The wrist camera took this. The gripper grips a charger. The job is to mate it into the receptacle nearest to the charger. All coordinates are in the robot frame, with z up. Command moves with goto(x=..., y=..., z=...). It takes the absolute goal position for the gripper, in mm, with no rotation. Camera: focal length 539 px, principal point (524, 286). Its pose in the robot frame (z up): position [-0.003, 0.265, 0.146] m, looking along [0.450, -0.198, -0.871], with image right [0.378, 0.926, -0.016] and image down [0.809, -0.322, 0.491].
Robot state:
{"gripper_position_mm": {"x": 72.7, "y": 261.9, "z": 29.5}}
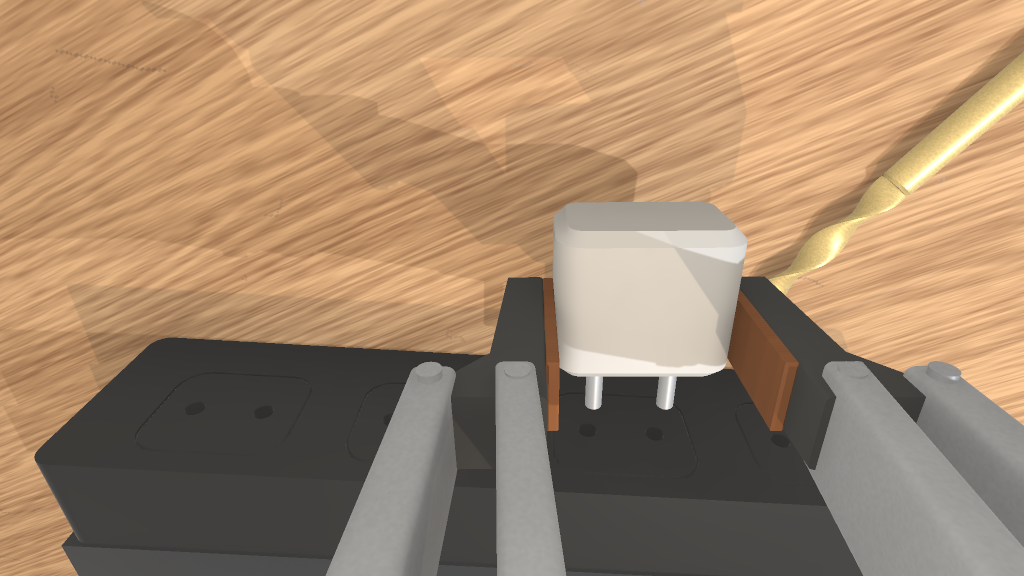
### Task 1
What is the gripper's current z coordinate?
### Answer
29.5 mm
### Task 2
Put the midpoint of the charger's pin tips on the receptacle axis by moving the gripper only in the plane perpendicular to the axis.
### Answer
goto(x=72.7, y=261.9, z=26.9)
